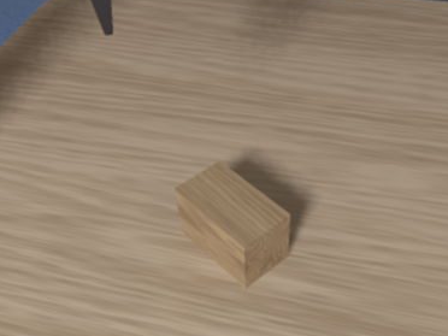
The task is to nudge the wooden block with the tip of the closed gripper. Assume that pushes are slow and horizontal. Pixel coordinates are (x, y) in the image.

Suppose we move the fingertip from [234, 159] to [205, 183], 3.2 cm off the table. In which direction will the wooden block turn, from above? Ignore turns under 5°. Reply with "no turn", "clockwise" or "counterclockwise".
counterclockwise

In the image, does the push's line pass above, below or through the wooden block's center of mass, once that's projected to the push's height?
Above it

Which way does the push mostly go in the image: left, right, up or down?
left
